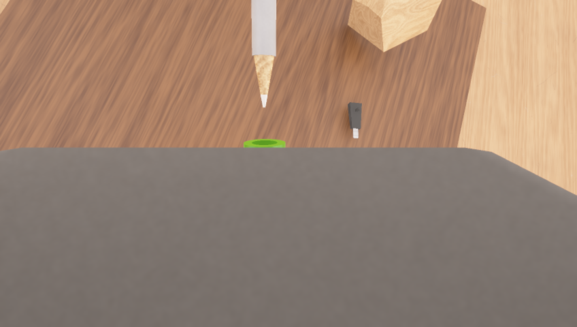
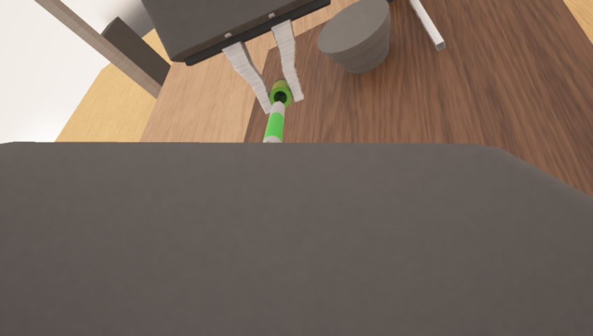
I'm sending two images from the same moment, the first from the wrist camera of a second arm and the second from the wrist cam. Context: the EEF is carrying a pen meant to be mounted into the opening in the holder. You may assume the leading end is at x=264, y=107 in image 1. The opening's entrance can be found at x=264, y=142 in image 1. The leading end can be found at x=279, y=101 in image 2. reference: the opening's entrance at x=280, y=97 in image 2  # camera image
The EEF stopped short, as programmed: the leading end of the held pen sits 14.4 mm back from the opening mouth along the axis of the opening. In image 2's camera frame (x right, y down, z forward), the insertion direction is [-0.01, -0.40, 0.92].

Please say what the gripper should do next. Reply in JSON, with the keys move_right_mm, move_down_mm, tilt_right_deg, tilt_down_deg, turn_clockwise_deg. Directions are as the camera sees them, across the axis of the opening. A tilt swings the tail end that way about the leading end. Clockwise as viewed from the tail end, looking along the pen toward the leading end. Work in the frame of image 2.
{"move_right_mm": 0.1, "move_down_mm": 0.0, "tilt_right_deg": 0, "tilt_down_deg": -2, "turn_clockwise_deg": 0}
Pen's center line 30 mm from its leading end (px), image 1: x=263, y=26
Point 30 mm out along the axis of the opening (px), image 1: x=263, y=66
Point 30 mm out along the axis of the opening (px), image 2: x=278, y=106
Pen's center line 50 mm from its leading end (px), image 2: x=276, y=121
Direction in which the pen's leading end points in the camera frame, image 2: [-0.01, -0.43, 0.90]
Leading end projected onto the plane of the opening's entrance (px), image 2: x=280, y=97
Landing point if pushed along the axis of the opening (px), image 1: x=264, y=142
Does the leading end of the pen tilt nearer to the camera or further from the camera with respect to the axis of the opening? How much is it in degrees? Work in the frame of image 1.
Nearer, 2°
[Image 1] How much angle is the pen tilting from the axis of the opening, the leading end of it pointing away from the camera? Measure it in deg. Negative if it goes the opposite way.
-2
